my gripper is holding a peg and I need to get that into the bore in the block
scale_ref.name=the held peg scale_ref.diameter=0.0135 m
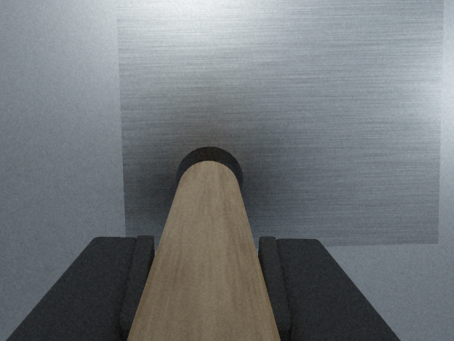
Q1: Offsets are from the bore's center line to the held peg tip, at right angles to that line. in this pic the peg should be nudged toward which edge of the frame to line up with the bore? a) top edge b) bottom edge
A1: a
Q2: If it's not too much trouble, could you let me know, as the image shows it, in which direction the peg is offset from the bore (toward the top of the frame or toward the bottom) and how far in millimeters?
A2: Toward the bottom of the frame, 1 mm
